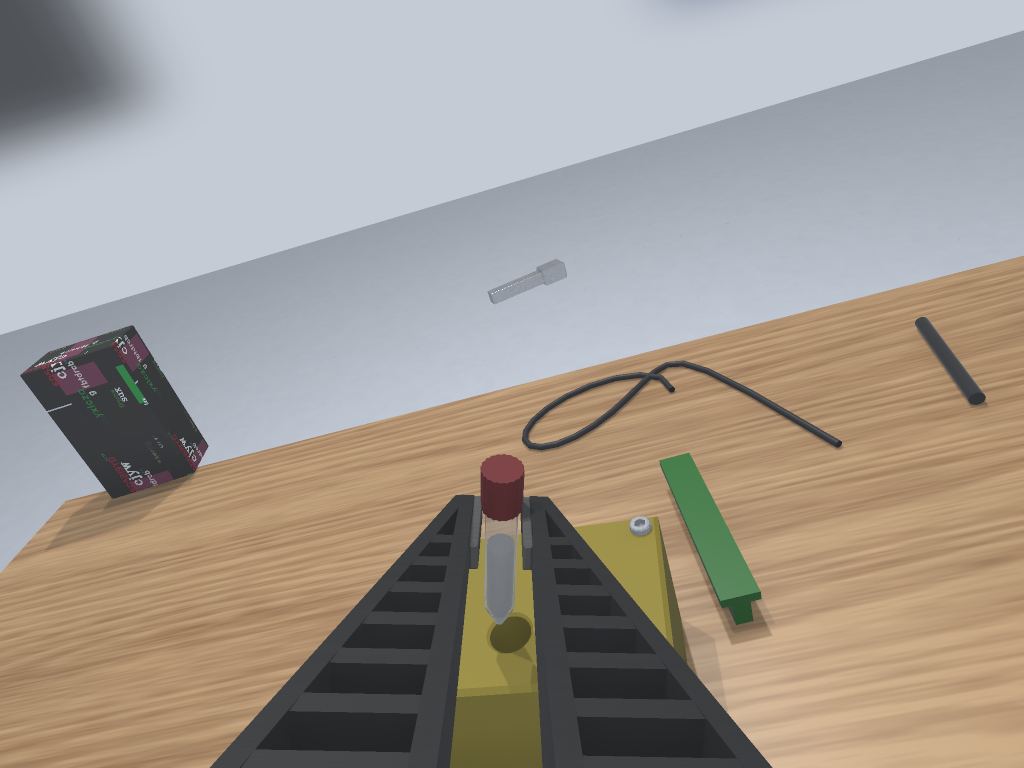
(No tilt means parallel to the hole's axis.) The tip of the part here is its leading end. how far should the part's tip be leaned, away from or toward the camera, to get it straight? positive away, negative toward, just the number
-9.9°
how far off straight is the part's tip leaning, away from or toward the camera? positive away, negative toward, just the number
+9.9°
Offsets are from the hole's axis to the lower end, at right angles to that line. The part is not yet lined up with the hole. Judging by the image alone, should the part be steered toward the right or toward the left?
Toward the right
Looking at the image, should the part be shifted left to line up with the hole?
No
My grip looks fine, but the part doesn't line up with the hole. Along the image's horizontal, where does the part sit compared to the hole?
To the left of it.
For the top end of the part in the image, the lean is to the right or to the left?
right
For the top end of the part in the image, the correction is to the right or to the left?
left
